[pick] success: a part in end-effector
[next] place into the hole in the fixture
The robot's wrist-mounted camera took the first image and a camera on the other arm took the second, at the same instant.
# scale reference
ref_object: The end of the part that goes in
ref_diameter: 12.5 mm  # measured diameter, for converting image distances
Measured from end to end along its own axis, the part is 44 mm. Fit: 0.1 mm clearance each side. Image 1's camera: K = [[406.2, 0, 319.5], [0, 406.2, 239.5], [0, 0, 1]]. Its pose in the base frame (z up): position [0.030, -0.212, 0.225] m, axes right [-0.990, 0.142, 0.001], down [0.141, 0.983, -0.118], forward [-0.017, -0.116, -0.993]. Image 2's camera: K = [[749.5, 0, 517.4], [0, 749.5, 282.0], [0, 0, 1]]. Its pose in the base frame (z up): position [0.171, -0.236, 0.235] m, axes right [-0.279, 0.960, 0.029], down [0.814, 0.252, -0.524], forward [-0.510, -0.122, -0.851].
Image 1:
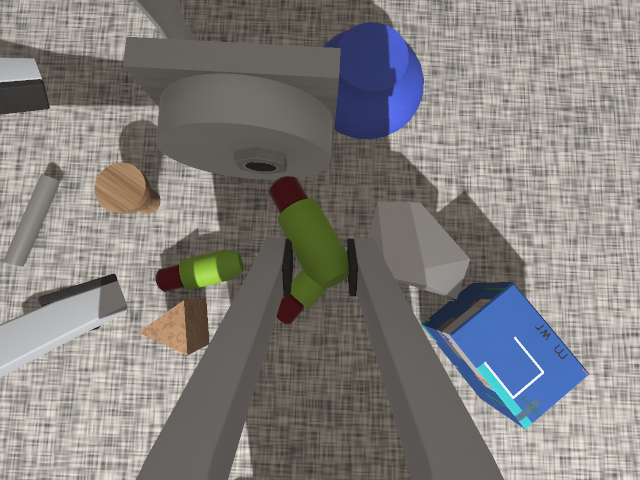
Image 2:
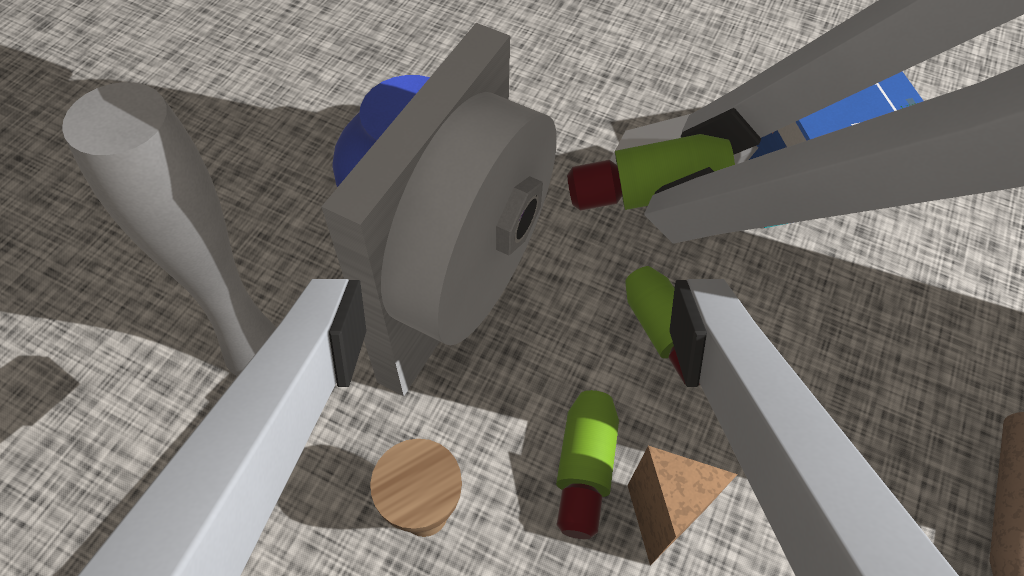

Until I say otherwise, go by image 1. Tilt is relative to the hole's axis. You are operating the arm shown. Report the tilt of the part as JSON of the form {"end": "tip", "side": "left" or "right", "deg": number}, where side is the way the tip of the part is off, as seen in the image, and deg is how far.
{"end": "tip", "side": "left", "deg": 28}
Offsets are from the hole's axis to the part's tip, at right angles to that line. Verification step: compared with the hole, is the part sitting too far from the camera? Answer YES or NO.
NO
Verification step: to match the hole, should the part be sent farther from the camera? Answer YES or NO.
YES
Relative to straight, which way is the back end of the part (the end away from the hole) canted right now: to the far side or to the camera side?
Camera side
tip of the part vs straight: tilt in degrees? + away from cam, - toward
+20°
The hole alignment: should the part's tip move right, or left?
left
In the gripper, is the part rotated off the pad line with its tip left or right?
left
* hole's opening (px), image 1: [260, 167]
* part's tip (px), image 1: [281, 183]
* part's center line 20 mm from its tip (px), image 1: [304, 225]
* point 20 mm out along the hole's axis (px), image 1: [257, 215]
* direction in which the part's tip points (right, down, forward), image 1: [-0.47, -0.82, 0.33]
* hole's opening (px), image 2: [526, 219]
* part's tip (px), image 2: [569, 190]
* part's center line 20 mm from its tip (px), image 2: [641, 176]
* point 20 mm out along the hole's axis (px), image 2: [590, 247]
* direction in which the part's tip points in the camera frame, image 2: [-0.98, 0.17, 0.14]
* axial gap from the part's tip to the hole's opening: 8.2 mm
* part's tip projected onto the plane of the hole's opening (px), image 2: [543, 178]
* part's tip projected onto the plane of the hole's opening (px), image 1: [283, 162]
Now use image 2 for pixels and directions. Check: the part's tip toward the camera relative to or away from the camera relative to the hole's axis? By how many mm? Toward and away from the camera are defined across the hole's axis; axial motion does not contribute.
0.4 mm toward
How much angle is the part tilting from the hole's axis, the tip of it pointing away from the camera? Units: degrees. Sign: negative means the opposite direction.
-8
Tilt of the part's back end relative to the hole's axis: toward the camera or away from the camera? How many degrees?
8° away
